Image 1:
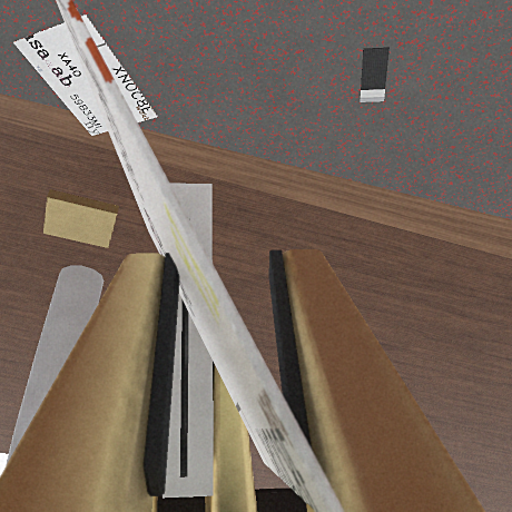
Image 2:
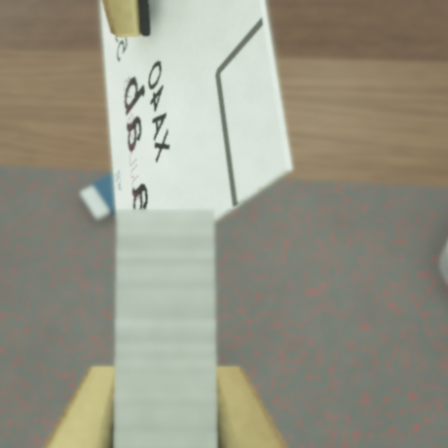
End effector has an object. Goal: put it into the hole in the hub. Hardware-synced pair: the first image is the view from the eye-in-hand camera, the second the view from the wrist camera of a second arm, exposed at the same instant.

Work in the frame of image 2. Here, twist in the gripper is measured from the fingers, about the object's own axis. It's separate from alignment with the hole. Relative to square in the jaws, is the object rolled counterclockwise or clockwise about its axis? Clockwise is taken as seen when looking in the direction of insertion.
counterclockwise

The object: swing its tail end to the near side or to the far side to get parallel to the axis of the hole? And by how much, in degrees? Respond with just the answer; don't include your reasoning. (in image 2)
near side, 6 degrees

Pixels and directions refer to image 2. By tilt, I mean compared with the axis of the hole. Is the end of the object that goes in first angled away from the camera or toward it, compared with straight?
toward

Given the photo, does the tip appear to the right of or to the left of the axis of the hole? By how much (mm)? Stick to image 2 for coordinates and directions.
right, 4.0 mm

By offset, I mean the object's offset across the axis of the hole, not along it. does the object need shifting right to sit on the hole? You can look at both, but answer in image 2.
no

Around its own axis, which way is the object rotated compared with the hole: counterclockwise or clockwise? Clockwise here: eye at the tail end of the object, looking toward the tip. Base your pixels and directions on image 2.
counterclockwise

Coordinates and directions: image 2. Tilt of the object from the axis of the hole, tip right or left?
right

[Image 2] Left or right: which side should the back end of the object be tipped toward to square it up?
Right
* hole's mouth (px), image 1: (185, 339)
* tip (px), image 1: (204, 338)
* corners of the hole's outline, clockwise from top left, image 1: (182, 221), (189, 221), (187, 472), (180, 472)
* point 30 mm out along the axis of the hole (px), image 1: (189, 332)
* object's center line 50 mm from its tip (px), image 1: (190, 285)
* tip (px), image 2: (184, 242)
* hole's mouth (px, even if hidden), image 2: (160, 263)
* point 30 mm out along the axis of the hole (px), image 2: (160, 94)
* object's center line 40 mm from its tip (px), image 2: (162, 38)
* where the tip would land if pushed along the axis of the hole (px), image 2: (184, 263)
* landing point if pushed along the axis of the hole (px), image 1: (203, 338)

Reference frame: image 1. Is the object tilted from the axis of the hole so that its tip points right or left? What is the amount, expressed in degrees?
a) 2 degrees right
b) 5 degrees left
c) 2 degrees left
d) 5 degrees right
d

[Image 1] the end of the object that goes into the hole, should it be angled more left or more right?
left
